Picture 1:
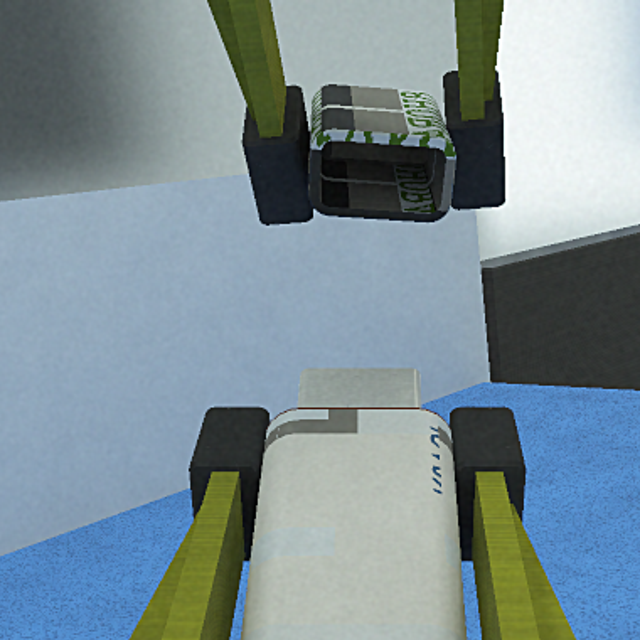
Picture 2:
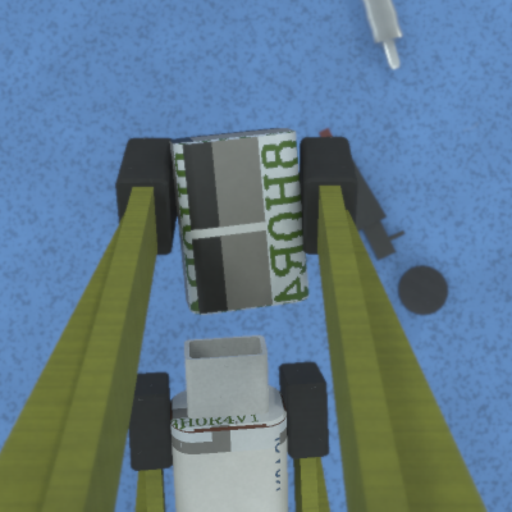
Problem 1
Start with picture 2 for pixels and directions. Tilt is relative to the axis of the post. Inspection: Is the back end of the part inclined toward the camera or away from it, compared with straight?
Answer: The back end is inclined 9° away from the camera.
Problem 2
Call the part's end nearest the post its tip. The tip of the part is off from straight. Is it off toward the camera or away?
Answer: toward
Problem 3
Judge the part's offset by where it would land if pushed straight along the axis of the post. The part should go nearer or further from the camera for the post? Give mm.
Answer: Further, 22 mm.
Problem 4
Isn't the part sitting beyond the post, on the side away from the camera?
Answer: No
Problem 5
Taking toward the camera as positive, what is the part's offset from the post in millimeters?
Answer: 22 mm
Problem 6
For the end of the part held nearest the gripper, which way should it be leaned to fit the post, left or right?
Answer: right
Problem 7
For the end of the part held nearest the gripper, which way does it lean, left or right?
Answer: left
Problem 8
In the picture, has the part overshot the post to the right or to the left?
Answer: It has overshot to the right.
